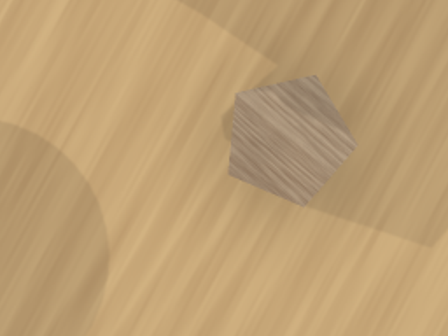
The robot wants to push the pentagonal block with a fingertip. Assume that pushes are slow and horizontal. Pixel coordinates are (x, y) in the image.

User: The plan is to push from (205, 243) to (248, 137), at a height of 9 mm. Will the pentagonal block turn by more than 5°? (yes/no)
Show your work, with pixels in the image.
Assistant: In the image, it goes mostly up.
The center of mass is at (287, 141).
The push's line passes left of the center of mass.
Pushing up, left of the center of mass, turns it clockwise.
Answer: yes
